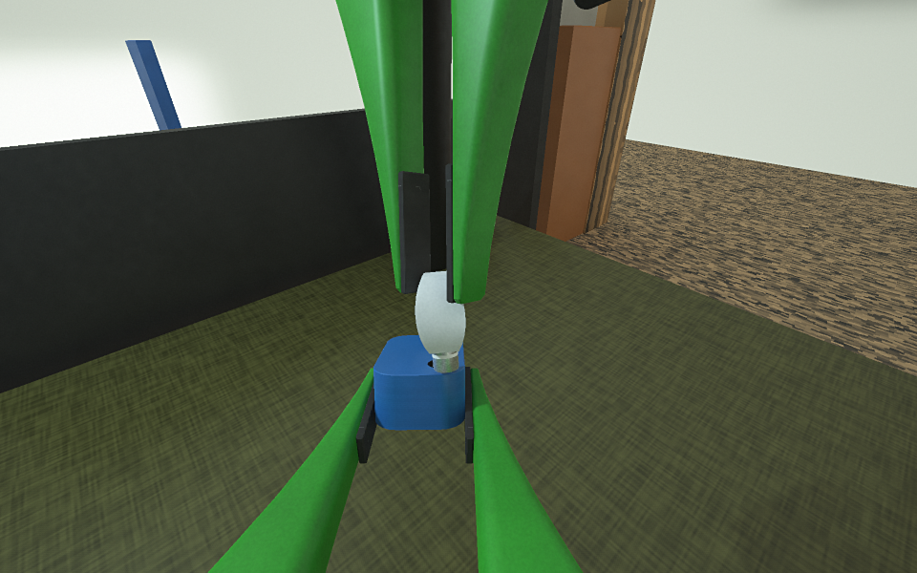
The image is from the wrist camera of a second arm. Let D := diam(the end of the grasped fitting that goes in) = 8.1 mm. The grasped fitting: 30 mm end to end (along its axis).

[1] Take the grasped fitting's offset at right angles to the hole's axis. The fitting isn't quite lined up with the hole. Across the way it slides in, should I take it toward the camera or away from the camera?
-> away
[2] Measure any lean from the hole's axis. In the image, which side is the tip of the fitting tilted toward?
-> Right
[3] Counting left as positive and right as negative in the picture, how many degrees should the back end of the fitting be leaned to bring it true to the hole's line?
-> -5°
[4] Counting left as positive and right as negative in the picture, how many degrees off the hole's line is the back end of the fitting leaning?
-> 5°
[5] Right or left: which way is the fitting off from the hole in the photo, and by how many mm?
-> Right, 2 mm
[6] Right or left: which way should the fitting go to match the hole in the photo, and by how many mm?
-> Left, 2 mm
